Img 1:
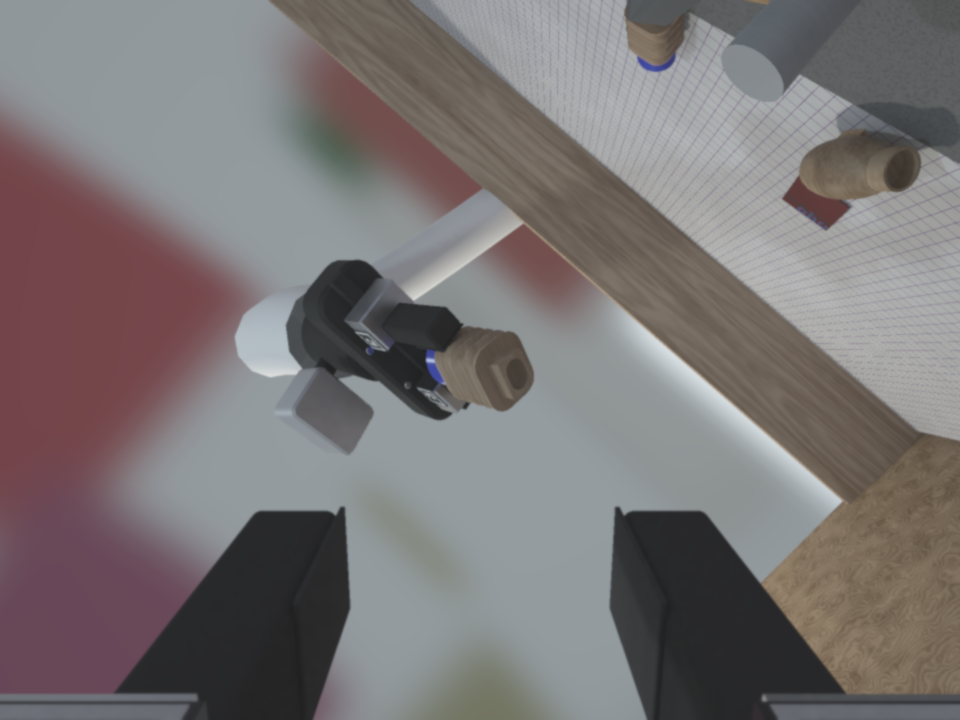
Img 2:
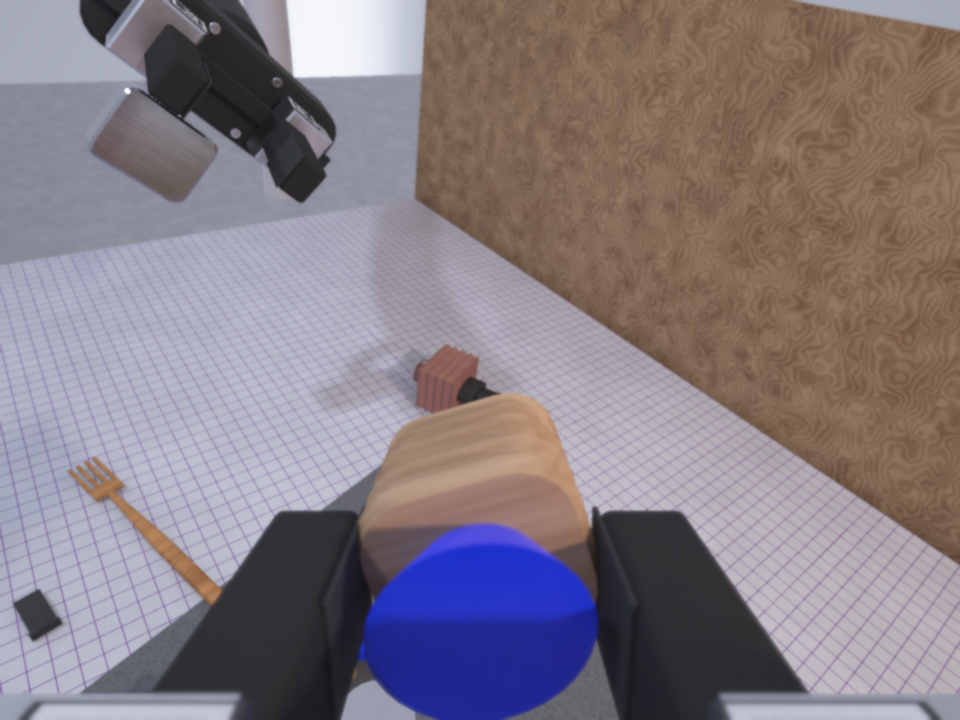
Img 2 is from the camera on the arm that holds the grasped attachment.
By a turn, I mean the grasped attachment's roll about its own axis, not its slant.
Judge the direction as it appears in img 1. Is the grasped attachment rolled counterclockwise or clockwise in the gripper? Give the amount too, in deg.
clockwise, 17 degrees
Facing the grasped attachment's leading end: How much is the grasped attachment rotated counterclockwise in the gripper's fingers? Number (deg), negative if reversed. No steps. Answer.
-17
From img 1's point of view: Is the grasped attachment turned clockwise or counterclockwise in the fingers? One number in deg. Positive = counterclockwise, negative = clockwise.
-17
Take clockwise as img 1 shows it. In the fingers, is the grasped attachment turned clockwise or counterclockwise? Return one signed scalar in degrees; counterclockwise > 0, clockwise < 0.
-17
